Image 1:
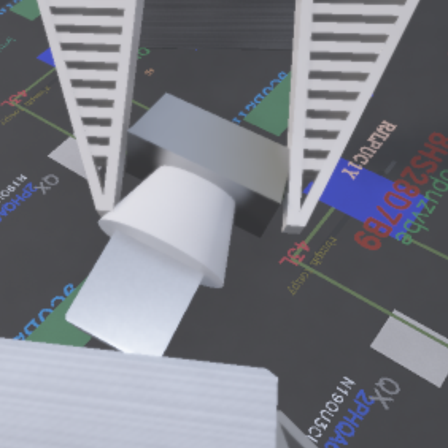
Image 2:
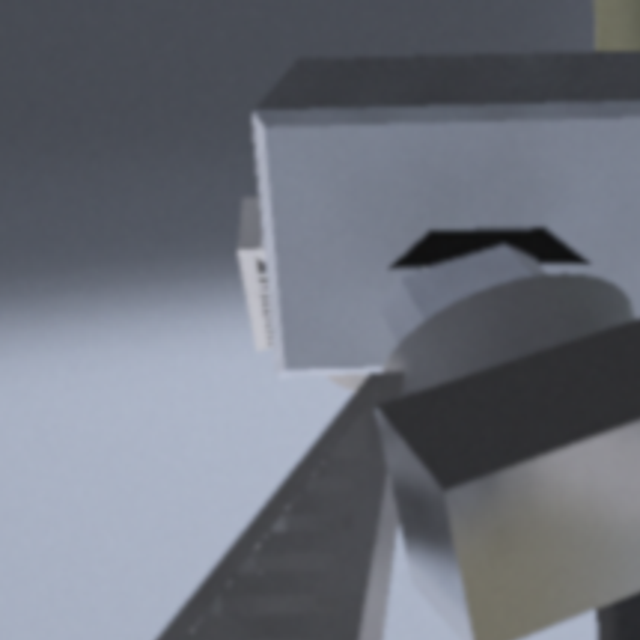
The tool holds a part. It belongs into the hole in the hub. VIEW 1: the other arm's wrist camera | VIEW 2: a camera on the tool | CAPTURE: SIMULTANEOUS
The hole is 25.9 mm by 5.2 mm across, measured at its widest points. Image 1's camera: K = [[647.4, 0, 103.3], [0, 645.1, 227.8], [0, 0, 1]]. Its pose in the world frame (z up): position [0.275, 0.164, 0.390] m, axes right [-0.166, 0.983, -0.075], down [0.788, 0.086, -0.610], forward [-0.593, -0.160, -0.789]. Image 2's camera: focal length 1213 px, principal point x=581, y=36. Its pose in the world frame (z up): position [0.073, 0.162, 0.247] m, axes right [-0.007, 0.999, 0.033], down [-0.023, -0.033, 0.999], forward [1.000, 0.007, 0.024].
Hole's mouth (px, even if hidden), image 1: x=124, y=373
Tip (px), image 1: x=108, y=344
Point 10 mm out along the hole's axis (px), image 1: x=131, y=323
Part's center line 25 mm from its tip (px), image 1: x=167, y=238
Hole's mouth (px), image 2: x=488, y=247
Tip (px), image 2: x=455, y=270
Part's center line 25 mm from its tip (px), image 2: x=522, y=367
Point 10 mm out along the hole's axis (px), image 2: x=483, y=281
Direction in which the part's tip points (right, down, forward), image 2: [-0.37, -0.22, 0.90]
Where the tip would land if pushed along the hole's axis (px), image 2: x=458, y=254
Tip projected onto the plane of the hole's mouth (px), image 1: x=104, y=370
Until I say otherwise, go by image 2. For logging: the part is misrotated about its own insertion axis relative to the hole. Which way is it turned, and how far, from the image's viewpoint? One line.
counterclockwise 7 degrees
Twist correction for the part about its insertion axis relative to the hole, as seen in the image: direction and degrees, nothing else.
clockwise 7°
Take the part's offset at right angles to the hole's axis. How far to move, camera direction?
1.5 mm toward the camera.
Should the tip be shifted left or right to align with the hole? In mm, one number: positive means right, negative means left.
3.5
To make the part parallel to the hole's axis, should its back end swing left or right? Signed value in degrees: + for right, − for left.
-21
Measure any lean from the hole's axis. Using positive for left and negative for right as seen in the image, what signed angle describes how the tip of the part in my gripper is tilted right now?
21°
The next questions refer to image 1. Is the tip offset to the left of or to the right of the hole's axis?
Left
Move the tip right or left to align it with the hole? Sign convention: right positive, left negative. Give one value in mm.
3.8
